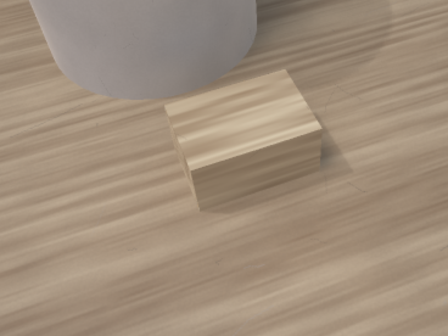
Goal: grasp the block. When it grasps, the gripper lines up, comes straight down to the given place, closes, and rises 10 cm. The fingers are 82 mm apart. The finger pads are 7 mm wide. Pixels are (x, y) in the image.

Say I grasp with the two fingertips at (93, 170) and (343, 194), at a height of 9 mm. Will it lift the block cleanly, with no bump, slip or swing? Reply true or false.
false
